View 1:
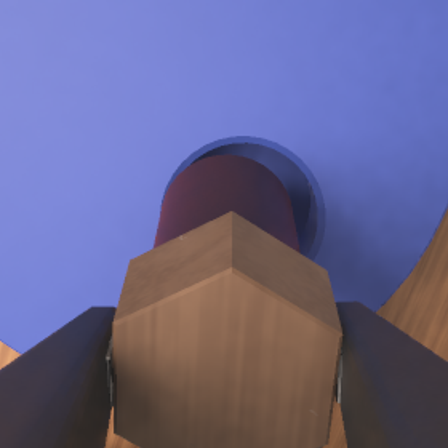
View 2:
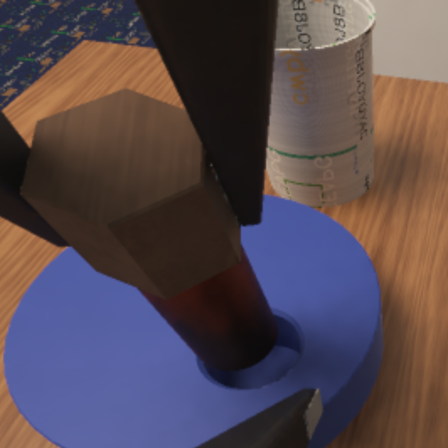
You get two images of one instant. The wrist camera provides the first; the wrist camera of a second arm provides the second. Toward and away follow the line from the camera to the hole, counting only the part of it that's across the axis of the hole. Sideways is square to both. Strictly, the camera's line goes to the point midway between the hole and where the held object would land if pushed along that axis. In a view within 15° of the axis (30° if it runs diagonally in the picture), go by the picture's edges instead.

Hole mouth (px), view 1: [242, 220]
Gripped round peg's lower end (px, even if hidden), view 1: [226, 216]
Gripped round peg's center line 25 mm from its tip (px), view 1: [226, 262]
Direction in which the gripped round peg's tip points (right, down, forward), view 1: [0.01, -0.46, 0.89]
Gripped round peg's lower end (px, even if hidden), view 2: [236, 336]
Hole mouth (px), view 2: [251, 346]
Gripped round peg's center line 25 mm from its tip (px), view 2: [208, 291]
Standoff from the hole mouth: 4.1 mm
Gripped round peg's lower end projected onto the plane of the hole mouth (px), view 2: [240, 343]
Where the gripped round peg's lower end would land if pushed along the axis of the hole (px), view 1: [227, 212]
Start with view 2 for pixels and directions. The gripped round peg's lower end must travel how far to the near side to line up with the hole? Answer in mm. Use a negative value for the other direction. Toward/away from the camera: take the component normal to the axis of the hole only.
2.7
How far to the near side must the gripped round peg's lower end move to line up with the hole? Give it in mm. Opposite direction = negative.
2.7
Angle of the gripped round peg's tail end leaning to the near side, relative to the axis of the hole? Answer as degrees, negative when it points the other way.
8.5
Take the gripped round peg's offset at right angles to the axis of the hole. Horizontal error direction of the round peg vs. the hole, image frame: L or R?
L
